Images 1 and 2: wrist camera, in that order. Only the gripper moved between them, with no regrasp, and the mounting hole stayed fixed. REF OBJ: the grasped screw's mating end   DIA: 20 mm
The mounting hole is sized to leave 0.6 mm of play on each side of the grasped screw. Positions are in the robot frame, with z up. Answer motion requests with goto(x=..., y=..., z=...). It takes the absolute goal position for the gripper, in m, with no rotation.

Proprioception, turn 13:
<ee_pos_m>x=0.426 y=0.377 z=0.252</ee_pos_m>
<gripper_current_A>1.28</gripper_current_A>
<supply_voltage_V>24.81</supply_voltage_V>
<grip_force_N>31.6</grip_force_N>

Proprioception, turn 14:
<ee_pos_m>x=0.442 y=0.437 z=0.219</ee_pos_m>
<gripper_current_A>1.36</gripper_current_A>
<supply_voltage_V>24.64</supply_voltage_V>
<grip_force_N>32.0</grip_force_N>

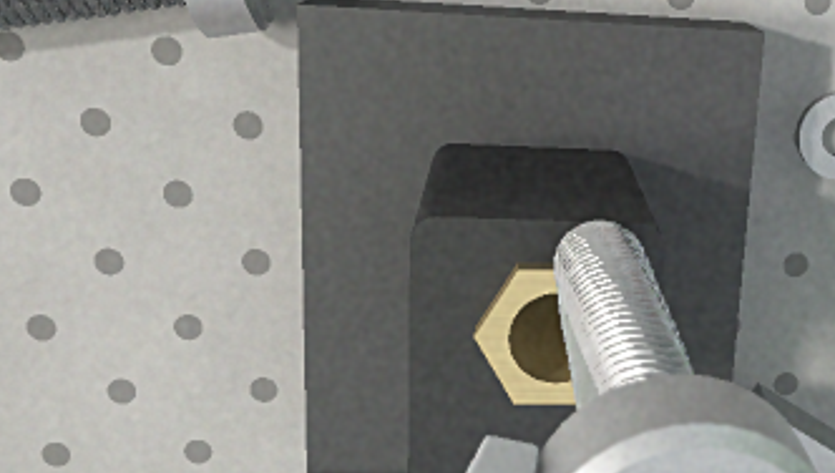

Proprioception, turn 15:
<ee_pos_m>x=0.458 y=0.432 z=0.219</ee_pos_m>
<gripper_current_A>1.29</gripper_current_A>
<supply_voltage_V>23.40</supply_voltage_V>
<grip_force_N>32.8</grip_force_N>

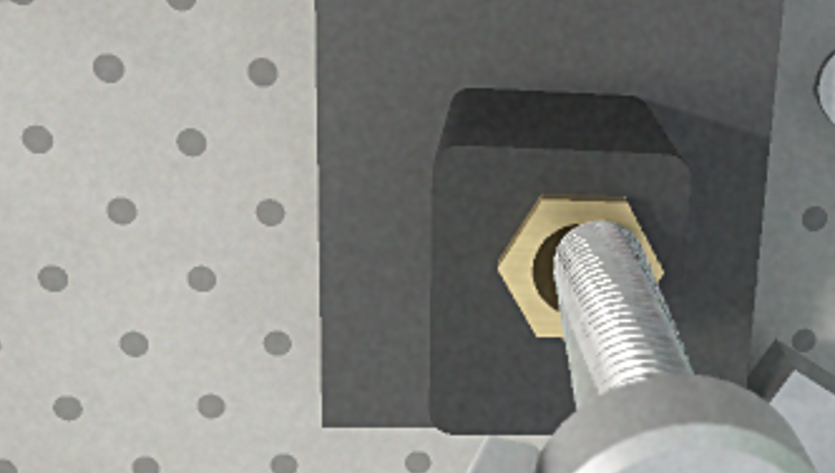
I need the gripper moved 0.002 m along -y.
goto(x=0.458, y=0.430, z=0.219)
